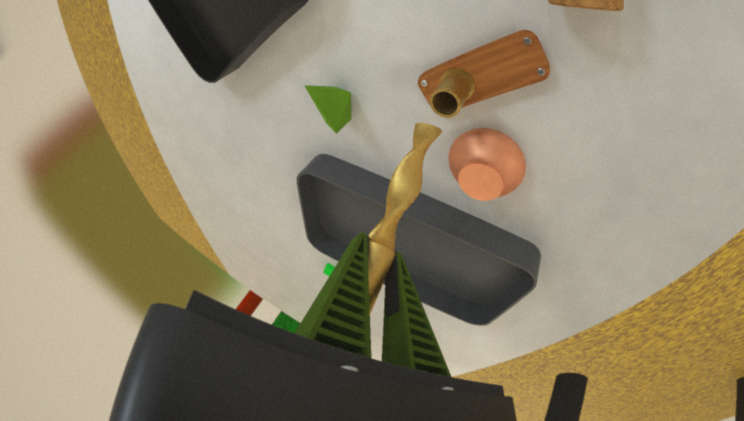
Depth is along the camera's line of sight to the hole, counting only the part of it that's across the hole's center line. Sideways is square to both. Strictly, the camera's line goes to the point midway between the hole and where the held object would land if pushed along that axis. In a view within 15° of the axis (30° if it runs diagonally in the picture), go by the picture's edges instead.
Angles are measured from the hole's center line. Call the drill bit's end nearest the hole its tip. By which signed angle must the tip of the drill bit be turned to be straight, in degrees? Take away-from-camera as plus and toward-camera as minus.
+18°
